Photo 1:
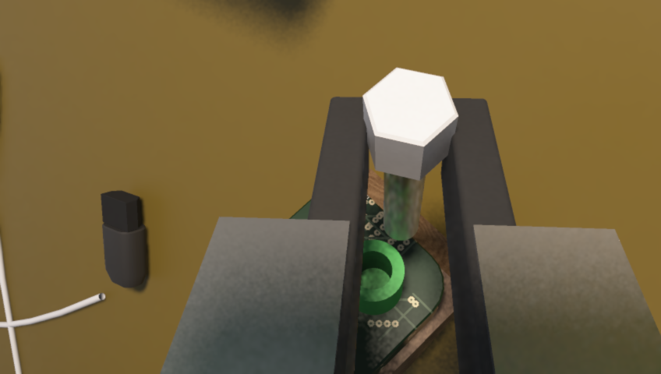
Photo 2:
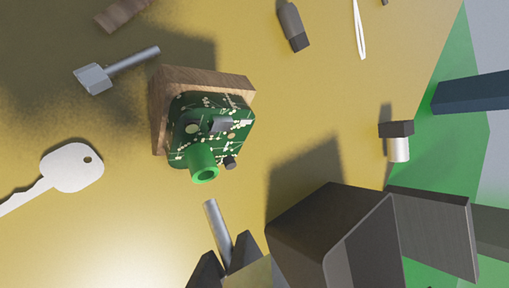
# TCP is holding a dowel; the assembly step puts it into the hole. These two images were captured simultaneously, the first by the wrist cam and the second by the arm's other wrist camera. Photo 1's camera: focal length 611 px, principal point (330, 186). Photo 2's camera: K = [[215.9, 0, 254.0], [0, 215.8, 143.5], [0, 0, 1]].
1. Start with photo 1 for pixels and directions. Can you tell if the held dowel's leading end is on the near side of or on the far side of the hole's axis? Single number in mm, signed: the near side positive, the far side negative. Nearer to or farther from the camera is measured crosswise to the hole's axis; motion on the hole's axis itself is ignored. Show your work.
Photo 1: tip at (400, 224), hole at (372, 269)
Photo 2: tip at (209, 202), hole at (206, 175)
Let g be the gap along the axis, d the offset away from photo 1's camera, and s the offset to the right in photo 1
s ≈ 6.2 mm
In photo 1 it looks 9.5 mm out along the axis: 0.25 g + 0.96 d - 0.08 s = 9.5
In photo 2 it looks 13.7 mm out along the axis: 0.87 g + 0.47 d + 0.17 s = 13.7
Solving: g = 10.4 mm, d = 7.7 mm
Final answer: -7.7
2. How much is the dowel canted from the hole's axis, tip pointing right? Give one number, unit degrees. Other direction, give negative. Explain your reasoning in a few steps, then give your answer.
Tip at (400, 224)
30 mm back along its center line: (405, 157)
If it were straight, that would be at (405, 168)
The difference has a component of 0.6 px right
At about 5.81 px/mm, that's 0.6 / 5.81 = 0.1 mm
Its tail end leans asin(0.1 / 30) = 0° that way
Final answer: 0
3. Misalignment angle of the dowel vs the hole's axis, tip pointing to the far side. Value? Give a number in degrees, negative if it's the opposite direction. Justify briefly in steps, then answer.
Tip at (400, 224)
30 mm back along its center line: (405, 157)
If it were straight, that would be at (405, 168)
The difference has a component of 11.3 px to the far side
At about 5.26 px/mm, that's 11.3 / 5.26 = 2.1 mm
Its tail end leans asin(2.1 / 30) = 4° that way, so its tip points to the near side
Final answer: -4
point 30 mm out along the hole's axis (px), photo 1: (369, 229)
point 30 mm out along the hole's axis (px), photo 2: (225, 230)
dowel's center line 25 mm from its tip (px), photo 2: (226, 249)
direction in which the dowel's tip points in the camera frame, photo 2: [-0.43, -0.77, 0.47]
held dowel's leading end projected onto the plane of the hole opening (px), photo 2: (203, 185)
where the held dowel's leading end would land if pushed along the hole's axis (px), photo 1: (399, 238)
